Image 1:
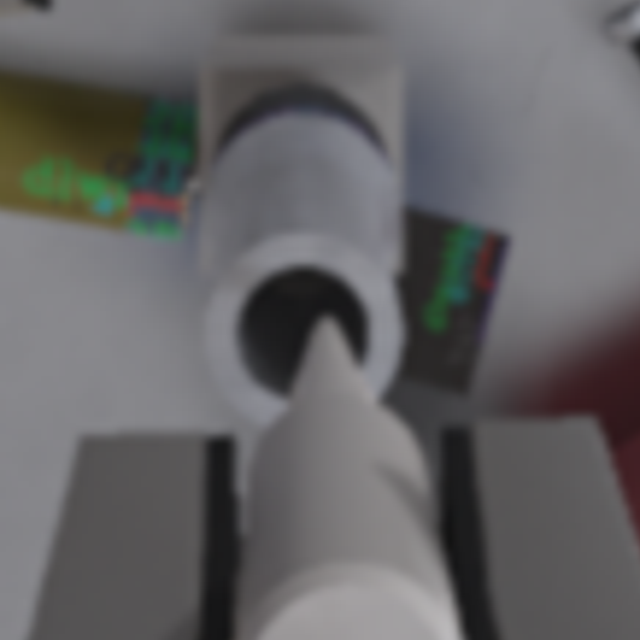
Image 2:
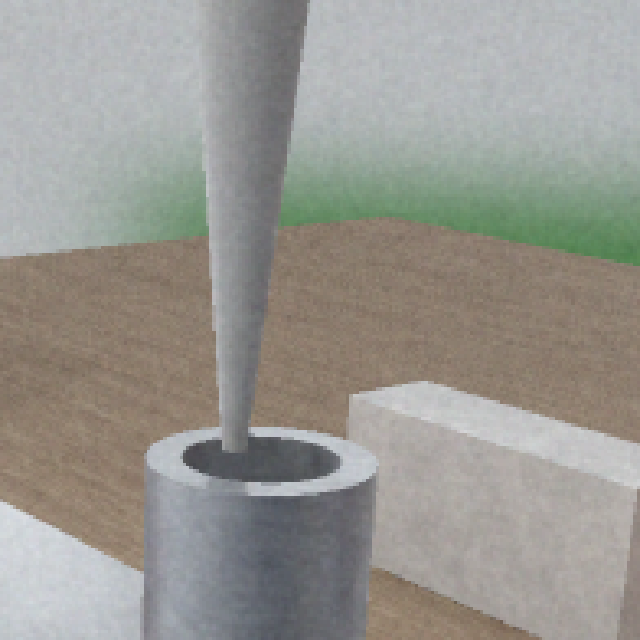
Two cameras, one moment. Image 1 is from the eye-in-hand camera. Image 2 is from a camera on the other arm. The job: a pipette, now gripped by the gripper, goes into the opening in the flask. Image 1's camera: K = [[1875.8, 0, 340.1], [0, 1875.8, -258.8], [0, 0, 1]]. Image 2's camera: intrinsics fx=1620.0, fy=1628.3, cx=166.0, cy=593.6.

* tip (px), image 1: (326,329)
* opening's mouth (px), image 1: (303,333)
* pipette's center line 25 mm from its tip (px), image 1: (330,394)
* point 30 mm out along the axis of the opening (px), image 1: (304,414)
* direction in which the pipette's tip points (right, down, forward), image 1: [-0.02, 0.06, 1.00]
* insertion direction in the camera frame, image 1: [-0.02, 0.06, 1.00]
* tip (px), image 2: (234,448)
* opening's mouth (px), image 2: (261,458)
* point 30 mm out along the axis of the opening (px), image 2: (276,127)
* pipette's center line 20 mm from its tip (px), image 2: (242,231)
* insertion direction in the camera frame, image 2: [-0.02, 0.93, 0.37]
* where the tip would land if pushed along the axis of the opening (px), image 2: (233,459)
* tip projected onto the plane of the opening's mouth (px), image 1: (326,326)

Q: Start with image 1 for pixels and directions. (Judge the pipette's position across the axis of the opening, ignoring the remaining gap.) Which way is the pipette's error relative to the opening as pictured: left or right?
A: Right

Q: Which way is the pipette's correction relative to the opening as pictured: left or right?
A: Left

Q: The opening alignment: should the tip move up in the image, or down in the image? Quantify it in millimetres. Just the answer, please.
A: 0.7 mm down

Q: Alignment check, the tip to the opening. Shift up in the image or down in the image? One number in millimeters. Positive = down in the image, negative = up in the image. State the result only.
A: +0.7

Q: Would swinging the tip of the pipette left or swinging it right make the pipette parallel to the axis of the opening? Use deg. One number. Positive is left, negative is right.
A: 0
